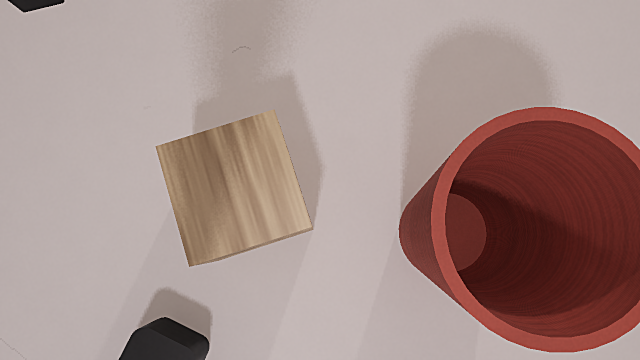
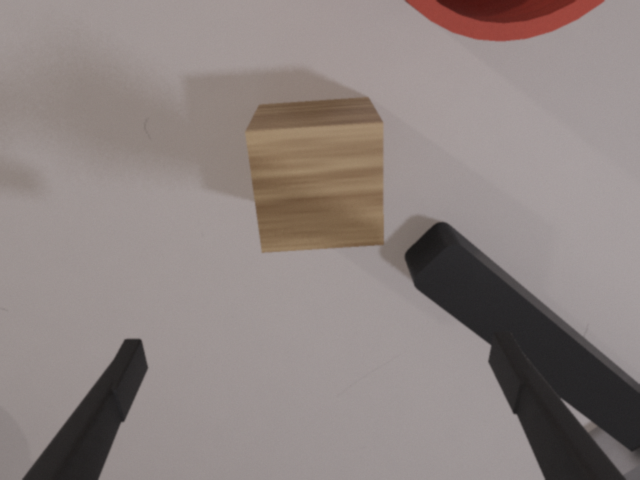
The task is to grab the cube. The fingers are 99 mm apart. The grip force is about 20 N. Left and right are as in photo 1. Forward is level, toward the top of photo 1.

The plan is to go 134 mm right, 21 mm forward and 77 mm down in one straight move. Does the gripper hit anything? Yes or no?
Yes
